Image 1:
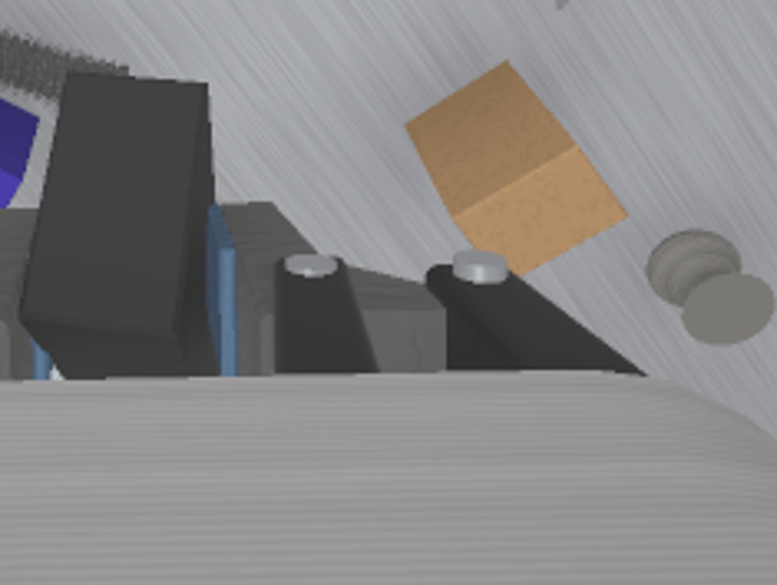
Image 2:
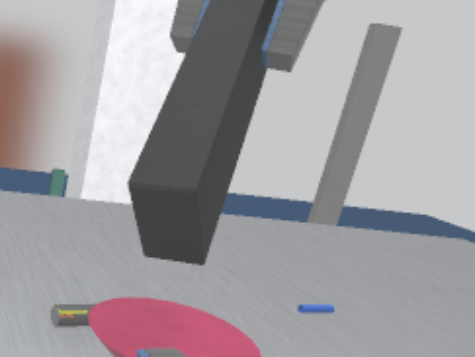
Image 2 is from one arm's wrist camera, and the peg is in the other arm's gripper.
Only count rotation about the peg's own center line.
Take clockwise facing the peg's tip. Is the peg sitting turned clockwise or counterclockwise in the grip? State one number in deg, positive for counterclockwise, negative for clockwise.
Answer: 10
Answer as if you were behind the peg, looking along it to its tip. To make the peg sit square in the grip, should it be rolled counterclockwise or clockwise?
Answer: Counterclockwise
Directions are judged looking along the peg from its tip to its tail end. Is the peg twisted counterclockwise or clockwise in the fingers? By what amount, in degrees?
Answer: 10° counterclockwise
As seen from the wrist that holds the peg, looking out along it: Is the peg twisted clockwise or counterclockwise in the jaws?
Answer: Clockwise
